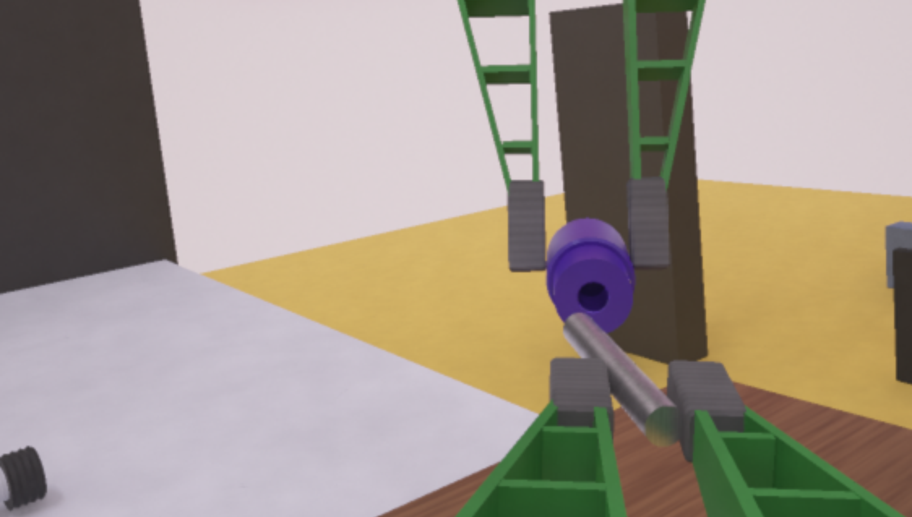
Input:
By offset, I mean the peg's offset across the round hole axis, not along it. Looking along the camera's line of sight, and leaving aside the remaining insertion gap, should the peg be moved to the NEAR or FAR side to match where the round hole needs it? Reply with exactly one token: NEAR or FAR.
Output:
FAR

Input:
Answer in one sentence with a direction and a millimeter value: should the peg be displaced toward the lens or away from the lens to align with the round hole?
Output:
It should be displaced 0.8 mm away from the lens.

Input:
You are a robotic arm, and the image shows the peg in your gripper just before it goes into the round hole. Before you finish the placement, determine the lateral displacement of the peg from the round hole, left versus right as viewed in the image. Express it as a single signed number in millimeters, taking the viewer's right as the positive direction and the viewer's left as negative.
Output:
-3.3 mm

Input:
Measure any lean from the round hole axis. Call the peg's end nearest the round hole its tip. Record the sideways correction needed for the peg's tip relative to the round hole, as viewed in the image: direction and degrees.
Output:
Right, 13.8°

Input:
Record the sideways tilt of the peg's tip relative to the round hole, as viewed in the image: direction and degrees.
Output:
Left, 13.8°

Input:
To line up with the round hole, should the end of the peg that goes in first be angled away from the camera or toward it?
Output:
away

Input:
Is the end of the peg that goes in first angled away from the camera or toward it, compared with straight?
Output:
toward
